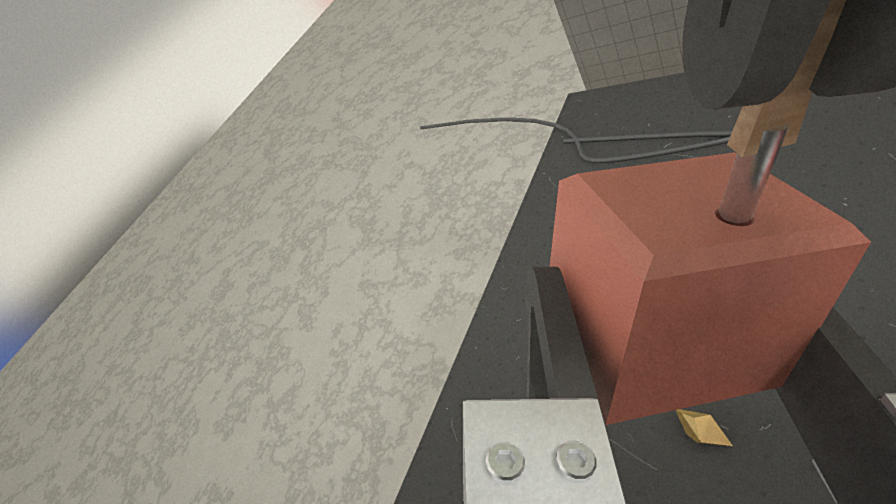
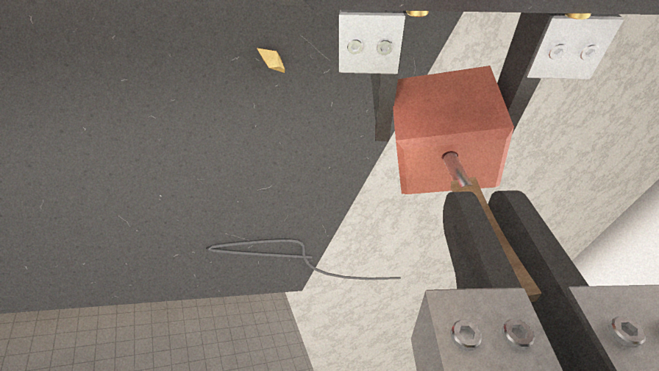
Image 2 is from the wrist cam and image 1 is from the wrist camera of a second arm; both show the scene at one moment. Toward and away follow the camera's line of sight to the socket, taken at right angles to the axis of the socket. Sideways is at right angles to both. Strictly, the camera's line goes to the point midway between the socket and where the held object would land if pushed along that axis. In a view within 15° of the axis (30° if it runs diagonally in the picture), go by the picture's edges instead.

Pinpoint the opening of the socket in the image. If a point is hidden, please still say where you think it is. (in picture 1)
(734, 216)
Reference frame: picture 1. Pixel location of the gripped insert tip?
(735, 213)
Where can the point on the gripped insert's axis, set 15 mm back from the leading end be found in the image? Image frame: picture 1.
(772, 113)
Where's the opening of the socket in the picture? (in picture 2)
(449, 156)
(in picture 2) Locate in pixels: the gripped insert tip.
(449, 157)
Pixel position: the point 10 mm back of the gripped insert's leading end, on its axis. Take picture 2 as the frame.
(461, 180)
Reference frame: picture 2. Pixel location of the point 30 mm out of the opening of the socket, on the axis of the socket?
(468, 248)
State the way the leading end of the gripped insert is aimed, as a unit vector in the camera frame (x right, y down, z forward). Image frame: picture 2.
[-0.06, -0.66, 0.74]
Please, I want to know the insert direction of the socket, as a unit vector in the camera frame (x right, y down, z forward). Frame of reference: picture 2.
[0.06, -0.78, 0.62]
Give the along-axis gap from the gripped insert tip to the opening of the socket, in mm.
0.5 mm
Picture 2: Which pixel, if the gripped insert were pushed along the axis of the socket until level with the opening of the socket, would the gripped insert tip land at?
(449, 156)
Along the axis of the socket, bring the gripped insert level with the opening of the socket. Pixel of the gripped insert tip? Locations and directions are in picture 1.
(734, 216)
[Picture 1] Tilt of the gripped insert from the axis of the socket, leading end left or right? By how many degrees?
0°
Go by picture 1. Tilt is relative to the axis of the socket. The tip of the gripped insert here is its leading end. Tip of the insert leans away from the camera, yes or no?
Yes
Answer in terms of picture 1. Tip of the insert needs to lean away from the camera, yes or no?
No
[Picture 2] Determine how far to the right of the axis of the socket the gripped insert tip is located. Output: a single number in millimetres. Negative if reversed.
0.0
